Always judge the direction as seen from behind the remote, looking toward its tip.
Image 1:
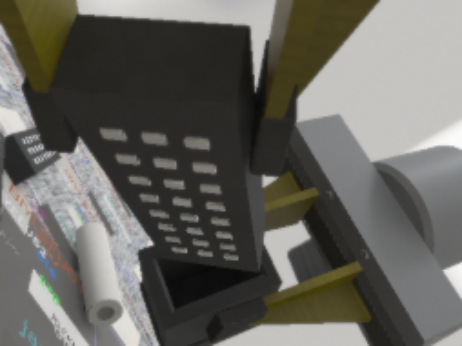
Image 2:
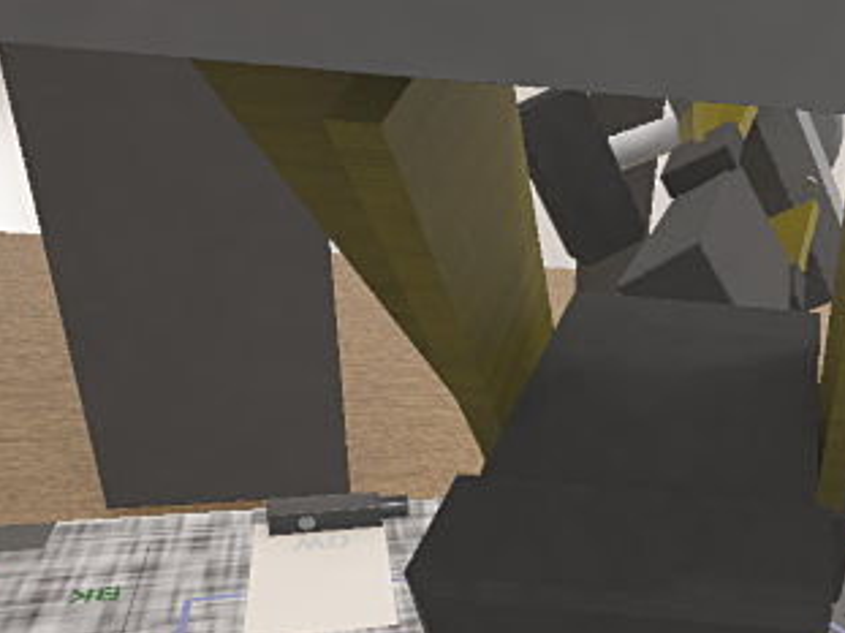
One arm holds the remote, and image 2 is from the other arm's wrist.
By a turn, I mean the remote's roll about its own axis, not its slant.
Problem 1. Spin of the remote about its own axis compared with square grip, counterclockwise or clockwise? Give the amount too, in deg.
Clockwise, 4°
